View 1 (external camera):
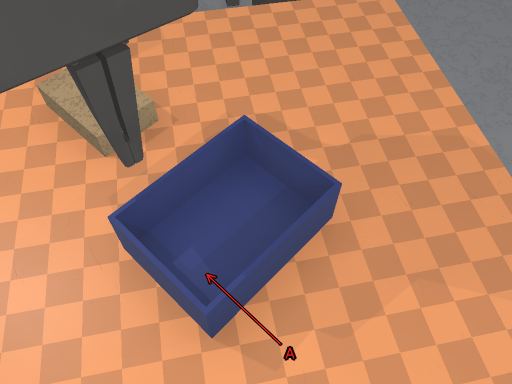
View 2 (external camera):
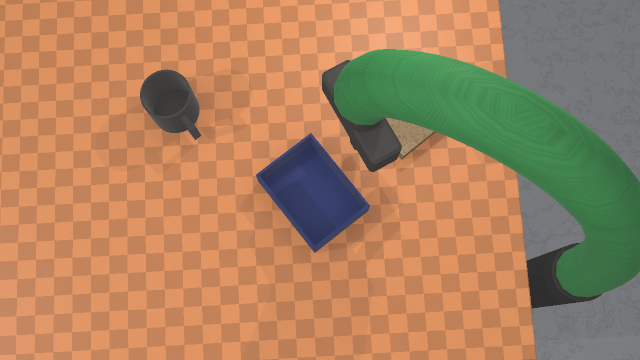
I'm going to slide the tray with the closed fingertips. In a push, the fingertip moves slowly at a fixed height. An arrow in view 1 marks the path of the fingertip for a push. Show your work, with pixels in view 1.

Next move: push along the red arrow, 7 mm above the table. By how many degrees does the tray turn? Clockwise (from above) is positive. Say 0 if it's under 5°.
Center of mass: (229, 221)
Path: (280, 344) to (206, 274)
Looking along the push, its line passes 42 mm left of the center of mass.
Pushing on the left turns it clockwise.
Answer: 23
